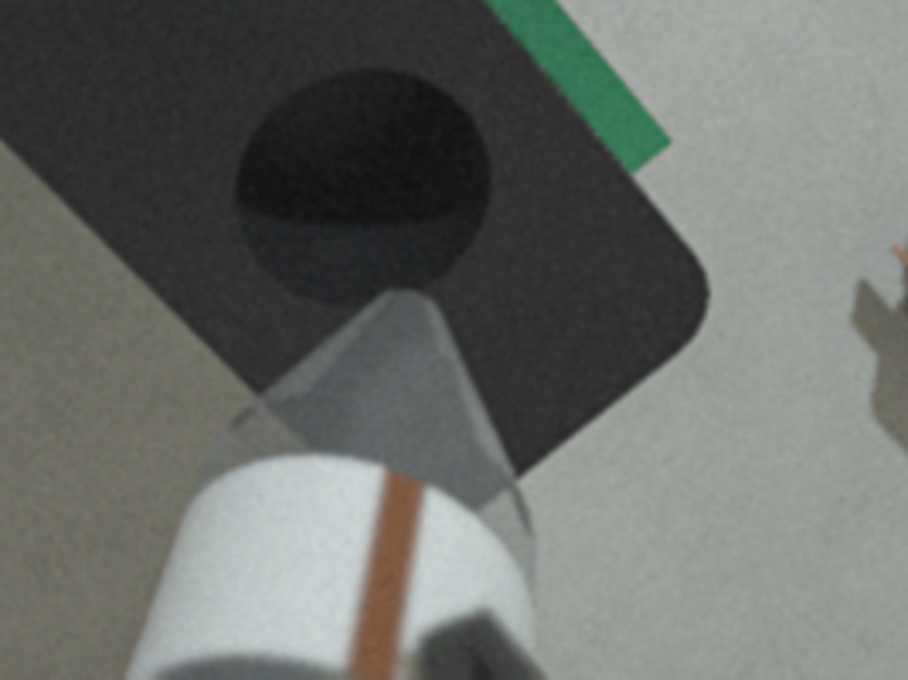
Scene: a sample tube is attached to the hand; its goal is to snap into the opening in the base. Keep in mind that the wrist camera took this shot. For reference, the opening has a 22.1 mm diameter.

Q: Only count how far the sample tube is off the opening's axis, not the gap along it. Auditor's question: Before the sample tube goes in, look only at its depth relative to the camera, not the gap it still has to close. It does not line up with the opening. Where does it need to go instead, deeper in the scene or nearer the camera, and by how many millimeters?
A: Nearer the camera, 1 mm
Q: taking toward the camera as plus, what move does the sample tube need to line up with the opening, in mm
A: +1 mm
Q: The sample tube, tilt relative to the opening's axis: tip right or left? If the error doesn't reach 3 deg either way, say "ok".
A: Right
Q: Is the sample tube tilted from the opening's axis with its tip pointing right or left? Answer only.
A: Right
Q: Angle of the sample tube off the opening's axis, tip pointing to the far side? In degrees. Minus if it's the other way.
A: -2
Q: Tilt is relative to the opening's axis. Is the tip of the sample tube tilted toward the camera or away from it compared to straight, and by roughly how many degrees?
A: Toward the camera, 2°
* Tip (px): (406, 319)
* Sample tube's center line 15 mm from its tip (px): (372, 483)
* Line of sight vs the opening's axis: 29 deg
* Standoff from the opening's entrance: 18 mm
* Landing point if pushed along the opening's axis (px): (363, 200)
